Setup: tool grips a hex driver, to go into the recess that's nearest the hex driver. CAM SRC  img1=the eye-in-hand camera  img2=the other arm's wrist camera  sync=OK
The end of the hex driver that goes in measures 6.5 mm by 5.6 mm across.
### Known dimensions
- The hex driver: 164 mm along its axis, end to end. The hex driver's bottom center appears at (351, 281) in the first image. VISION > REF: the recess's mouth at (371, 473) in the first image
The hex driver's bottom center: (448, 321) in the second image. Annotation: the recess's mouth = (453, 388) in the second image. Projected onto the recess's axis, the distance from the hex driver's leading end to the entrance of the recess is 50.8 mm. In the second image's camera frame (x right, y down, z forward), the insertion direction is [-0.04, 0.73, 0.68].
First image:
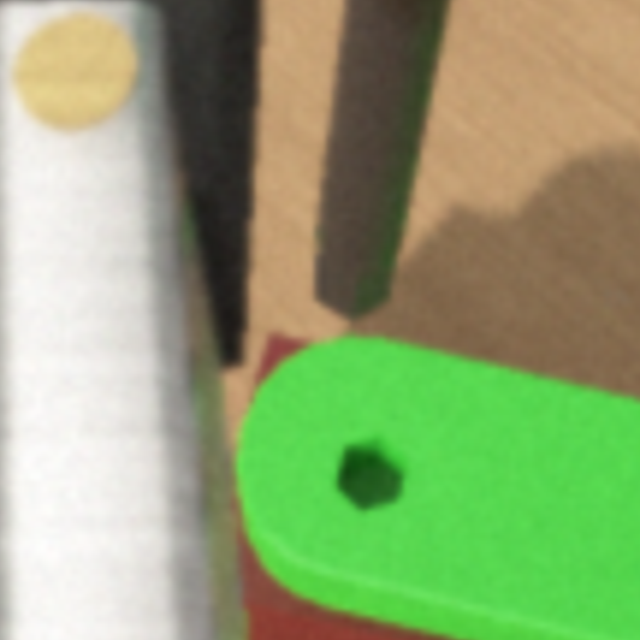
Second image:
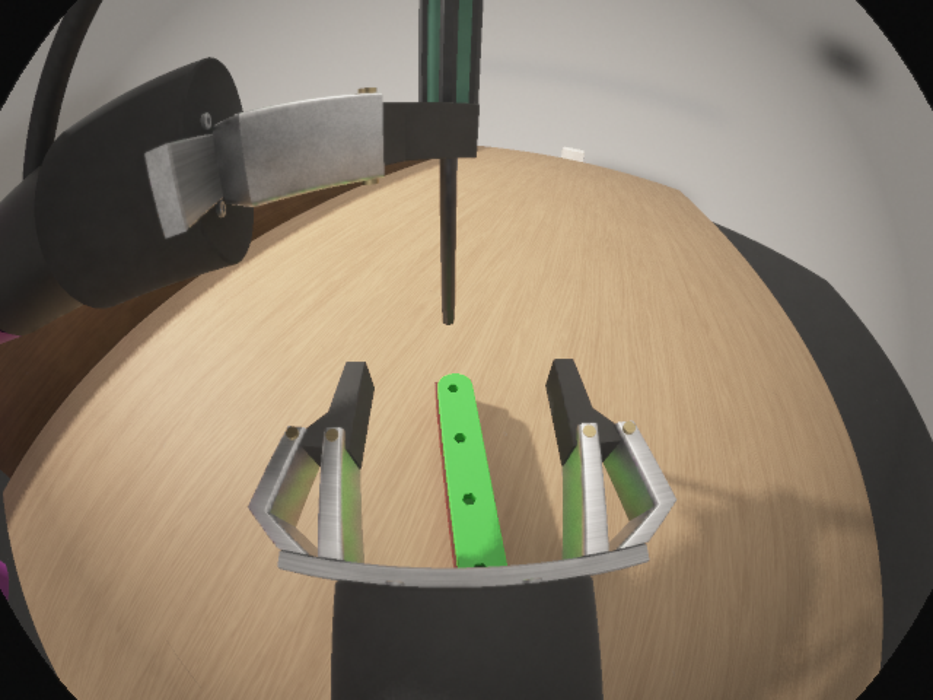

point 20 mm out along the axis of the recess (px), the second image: (453, 365)

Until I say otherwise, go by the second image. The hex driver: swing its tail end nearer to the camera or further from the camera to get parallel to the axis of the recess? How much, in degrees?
4.9 degrees further
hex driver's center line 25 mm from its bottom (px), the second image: (448, 280)
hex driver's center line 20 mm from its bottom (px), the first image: (368, 178)
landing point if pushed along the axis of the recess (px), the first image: (360, 508)

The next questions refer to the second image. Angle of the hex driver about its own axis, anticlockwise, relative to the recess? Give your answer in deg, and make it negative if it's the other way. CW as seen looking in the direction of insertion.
14.0

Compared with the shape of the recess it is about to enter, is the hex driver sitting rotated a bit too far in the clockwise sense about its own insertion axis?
No
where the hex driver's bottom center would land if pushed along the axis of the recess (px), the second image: (448, 388)
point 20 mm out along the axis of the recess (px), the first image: (369, 392)

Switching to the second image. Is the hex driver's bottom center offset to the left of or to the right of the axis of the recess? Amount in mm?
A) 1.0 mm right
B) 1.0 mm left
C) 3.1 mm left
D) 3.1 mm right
C

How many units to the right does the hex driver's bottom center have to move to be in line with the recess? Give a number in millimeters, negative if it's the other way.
3.1

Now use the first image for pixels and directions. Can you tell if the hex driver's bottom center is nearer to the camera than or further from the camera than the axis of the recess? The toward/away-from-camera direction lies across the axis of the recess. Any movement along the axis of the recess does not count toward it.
nearer

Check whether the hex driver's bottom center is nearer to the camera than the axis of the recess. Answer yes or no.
yes
